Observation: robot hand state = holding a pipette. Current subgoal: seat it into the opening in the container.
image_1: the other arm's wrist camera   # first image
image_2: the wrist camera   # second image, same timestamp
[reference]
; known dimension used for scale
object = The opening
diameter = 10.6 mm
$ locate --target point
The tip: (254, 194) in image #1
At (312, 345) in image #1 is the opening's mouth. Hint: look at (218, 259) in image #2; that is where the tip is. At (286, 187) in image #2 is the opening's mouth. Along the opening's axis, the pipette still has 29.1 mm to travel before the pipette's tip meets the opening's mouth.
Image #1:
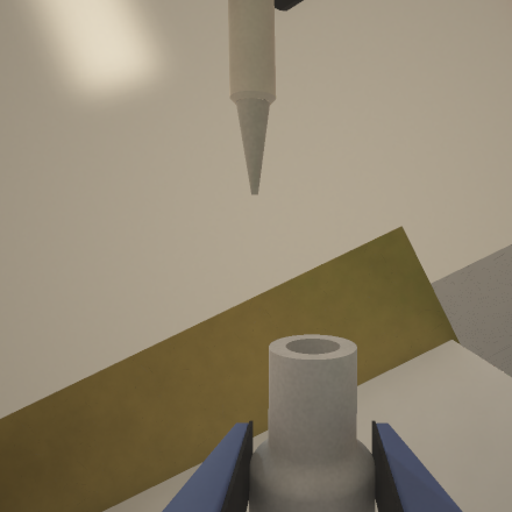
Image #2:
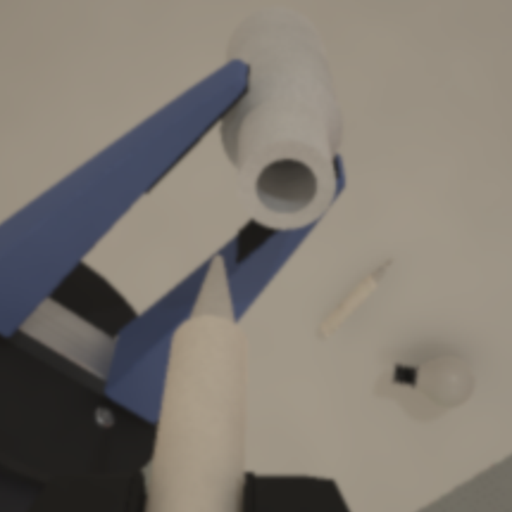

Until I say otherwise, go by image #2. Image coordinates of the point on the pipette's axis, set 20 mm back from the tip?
(209, 355)

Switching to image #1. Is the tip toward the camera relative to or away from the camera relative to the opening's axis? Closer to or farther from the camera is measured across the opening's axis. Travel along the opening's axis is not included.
Toward

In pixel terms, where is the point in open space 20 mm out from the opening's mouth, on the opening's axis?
(313, 243)

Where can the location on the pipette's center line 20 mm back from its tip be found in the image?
(252, 88)

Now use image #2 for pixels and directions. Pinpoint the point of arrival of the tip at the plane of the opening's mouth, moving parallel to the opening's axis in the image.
(224, 161)

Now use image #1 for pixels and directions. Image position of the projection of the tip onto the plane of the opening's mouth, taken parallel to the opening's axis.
(253, 351)

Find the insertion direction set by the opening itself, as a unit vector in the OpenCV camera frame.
[-0.01, 1.00, -0.02]

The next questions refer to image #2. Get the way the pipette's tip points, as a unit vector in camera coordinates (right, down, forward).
[-0.01, -0.62, 0.79]

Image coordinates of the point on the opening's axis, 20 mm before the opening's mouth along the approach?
(291, 251)

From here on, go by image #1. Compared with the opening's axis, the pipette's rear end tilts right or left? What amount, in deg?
Left, 1°

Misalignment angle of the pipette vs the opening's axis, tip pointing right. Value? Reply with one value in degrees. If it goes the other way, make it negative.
1
